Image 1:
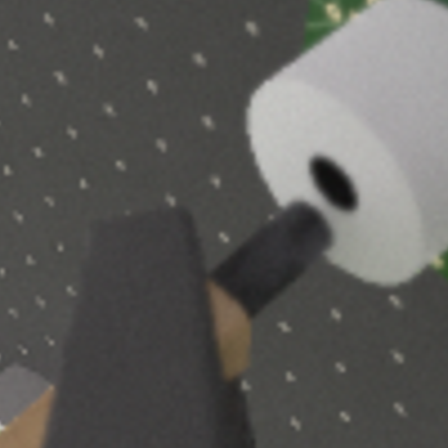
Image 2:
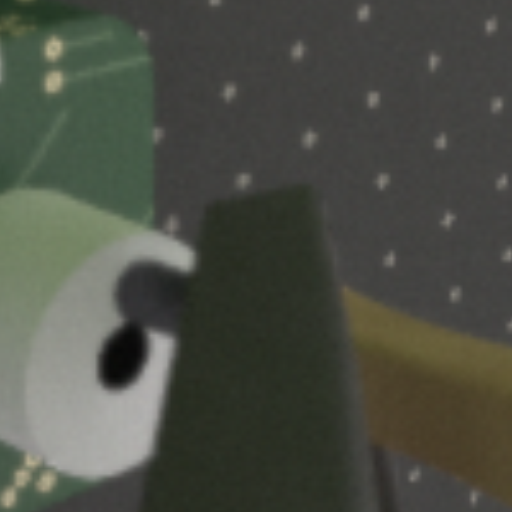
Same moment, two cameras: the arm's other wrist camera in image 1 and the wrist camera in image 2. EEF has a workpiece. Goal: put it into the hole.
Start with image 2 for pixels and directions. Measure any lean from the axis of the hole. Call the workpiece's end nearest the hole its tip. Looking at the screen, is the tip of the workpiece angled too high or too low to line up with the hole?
Too low
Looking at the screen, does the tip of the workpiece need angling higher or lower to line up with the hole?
Higher
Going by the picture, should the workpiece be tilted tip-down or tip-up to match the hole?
tip-up
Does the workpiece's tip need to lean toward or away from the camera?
It needs to lean toward the camera.
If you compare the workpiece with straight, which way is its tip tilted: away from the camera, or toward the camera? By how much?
Away from the camera, 4 degrees
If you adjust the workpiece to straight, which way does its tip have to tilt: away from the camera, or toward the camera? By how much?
Toward the camera, 4 degrees
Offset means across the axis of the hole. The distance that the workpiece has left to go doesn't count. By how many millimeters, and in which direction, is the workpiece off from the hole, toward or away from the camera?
2 mm toward the camera
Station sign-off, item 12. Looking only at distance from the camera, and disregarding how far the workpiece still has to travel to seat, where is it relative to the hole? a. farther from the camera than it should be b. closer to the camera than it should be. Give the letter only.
b
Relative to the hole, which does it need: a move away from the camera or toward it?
away
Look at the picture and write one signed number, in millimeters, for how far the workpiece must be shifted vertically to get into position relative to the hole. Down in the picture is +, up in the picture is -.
+4 mm
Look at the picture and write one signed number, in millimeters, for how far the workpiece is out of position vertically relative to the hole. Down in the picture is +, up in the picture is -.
-4 mm
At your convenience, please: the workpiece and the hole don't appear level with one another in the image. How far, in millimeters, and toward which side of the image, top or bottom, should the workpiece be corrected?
Toward the bottom, 4 mm
